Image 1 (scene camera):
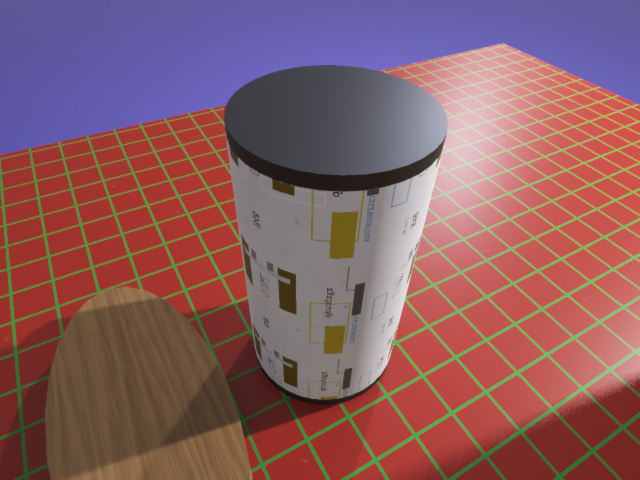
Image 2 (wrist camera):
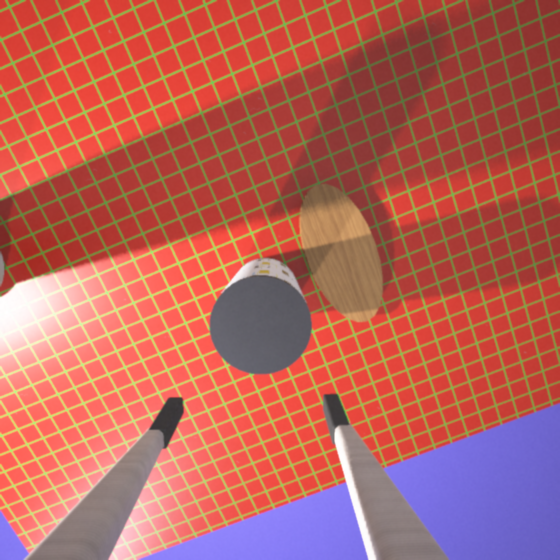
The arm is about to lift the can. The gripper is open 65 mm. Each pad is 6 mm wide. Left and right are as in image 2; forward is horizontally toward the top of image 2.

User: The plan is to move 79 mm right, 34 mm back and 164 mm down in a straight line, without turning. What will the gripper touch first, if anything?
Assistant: The can
